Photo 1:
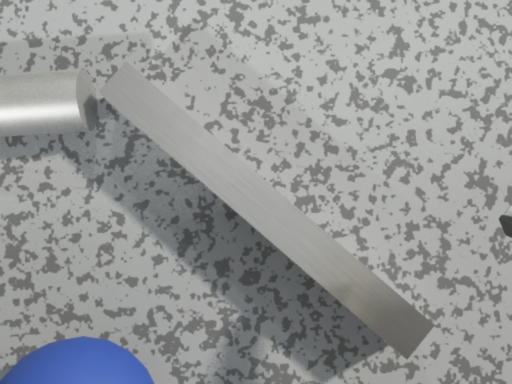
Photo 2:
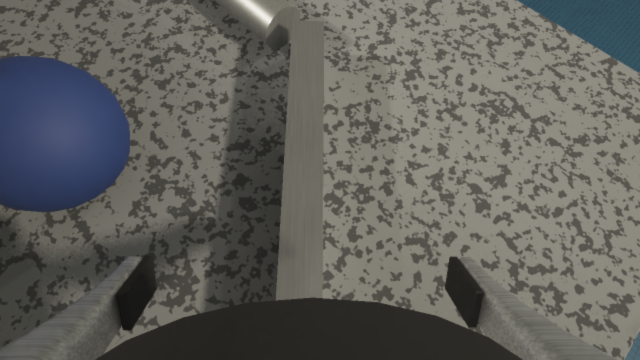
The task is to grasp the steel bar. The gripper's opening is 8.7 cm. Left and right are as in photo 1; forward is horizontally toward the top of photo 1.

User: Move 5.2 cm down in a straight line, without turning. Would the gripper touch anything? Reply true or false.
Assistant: false
